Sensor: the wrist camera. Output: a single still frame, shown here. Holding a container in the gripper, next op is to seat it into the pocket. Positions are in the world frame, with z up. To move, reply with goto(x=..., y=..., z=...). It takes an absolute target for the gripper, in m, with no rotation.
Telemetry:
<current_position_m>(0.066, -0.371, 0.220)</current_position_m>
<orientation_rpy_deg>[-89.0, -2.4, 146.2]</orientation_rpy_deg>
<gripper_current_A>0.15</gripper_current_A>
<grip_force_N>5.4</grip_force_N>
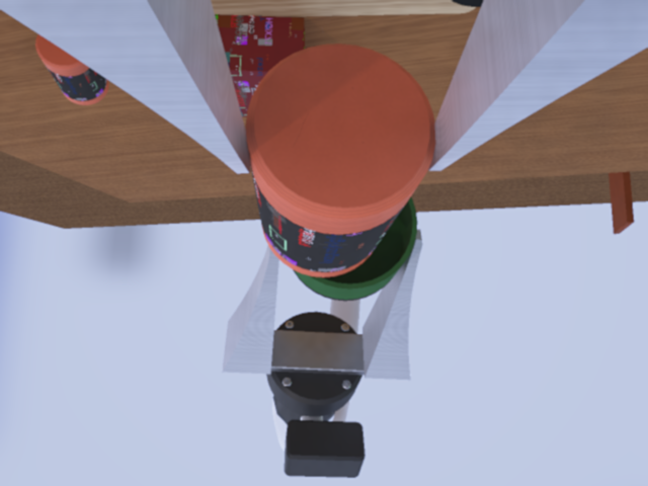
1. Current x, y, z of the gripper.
(0.066, -0.371, 0.220)
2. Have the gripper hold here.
goto(x=0.066, y=-0.371, z=0.220)
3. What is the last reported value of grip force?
5.4 N
